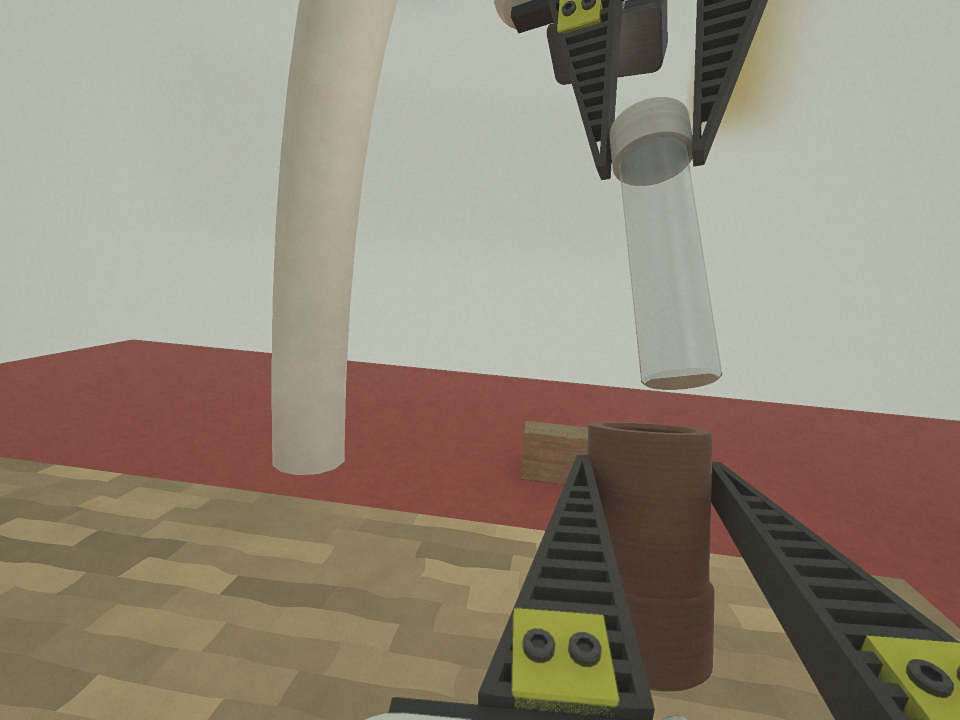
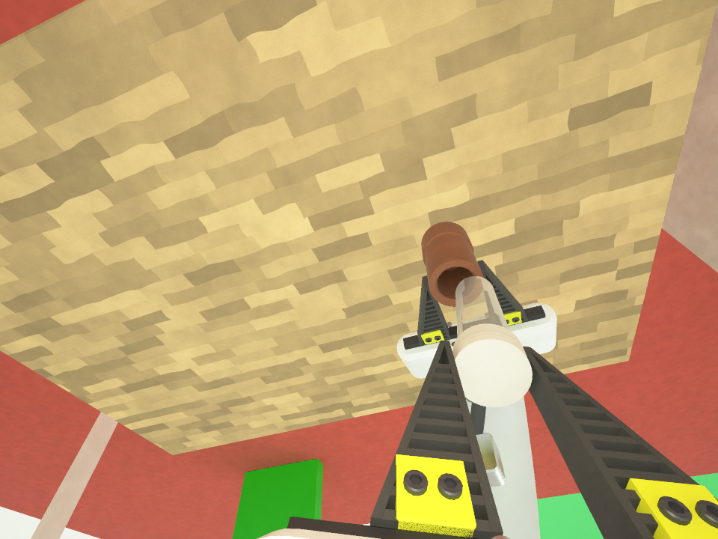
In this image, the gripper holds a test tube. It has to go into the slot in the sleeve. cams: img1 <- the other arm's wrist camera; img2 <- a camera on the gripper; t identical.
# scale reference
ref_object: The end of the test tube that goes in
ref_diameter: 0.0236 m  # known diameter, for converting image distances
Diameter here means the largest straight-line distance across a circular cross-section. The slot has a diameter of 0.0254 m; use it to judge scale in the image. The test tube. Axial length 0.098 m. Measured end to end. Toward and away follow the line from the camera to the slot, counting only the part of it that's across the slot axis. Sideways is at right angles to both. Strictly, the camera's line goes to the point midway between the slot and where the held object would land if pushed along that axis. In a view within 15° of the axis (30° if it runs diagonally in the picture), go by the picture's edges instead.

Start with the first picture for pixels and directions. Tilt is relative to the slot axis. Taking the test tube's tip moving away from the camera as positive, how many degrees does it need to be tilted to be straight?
13.9°
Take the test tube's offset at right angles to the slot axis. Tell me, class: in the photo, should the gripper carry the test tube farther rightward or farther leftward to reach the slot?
It should carry it farther leftward.
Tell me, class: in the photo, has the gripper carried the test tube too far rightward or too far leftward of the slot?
It has carried it too far rightward.
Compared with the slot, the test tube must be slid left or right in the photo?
Left
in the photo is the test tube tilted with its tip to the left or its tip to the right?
right
